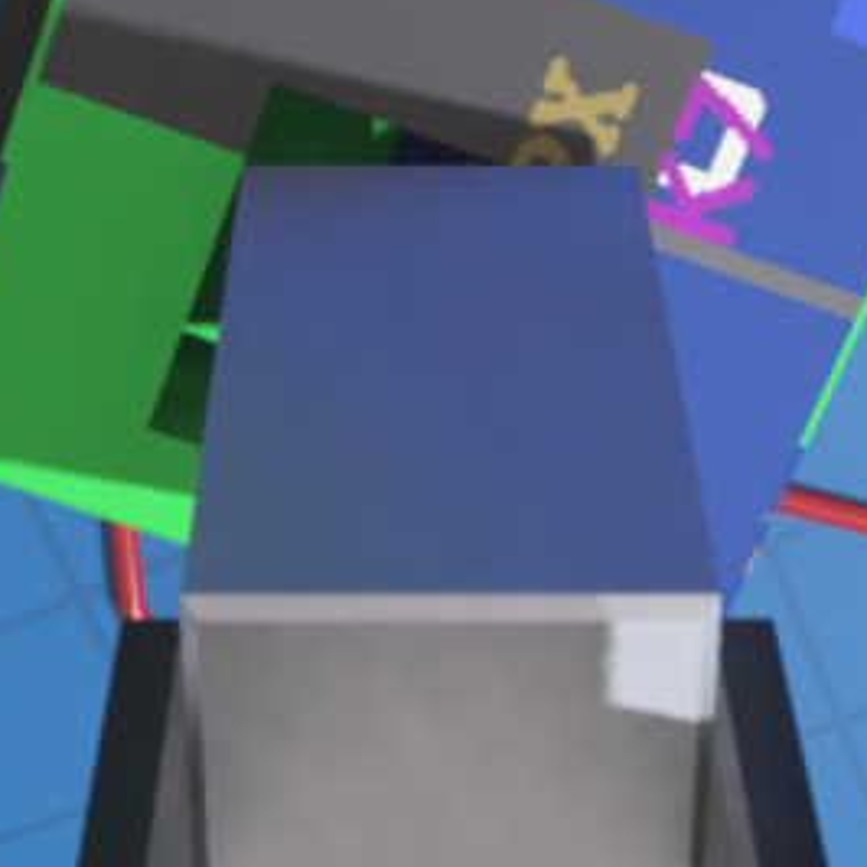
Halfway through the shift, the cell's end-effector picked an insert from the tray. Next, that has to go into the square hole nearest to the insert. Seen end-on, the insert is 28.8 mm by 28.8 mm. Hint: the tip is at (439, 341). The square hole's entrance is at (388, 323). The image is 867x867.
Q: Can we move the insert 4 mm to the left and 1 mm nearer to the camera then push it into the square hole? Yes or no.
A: No. Tilt the insert's rear end 6° nearer to the camera, pivoting on its tip. Roll it 21° clockwise, as seen from its rear end. Then make that move, and slide it straight in.
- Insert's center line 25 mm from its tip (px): (442, 496)
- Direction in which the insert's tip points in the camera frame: [0.00, -0.49, 0.87]
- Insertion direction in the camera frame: [-0.02, -0.40, 0.92]
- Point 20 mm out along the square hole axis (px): (392, 414)
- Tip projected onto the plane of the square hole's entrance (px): (439, 333)
